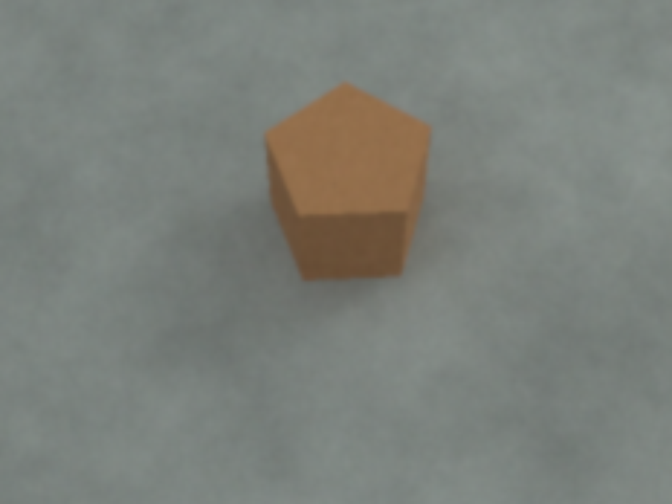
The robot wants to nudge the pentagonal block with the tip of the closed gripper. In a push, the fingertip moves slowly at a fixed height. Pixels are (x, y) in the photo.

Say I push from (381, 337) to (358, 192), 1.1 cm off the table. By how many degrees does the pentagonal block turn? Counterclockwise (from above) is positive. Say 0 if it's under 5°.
30

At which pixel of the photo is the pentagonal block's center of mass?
(349, 187)

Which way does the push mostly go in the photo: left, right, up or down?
up
